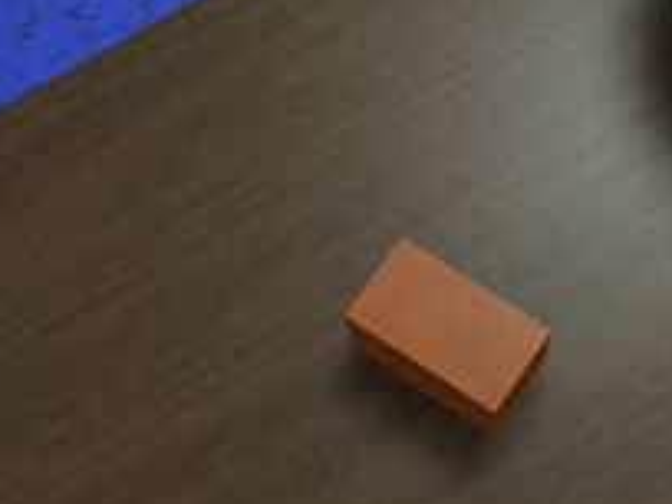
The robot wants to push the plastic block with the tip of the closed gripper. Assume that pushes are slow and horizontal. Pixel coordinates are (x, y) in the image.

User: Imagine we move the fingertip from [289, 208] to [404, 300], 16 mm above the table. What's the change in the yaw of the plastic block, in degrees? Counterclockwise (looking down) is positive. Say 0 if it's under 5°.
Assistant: 0
